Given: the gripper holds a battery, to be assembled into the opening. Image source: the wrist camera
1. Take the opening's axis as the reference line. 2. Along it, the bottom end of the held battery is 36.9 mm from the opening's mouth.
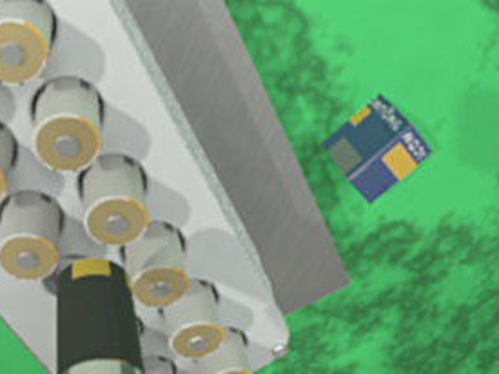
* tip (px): [93, 284]
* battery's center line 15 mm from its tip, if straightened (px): [96, 338]
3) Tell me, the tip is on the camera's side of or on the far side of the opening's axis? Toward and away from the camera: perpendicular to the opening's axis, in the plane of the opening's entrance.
camera's side
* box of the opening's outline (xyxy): [42, 256, 106, 302]
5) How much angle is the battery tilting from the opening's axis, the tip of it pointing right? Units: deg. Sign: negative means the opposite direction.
-1
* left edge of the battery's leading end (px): [56, 284]
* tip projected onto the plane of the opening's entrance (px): [89, 184]
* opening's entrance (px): [74, 280]
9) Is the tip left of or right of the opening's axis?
right
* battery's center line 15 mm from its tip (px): [97, 338]
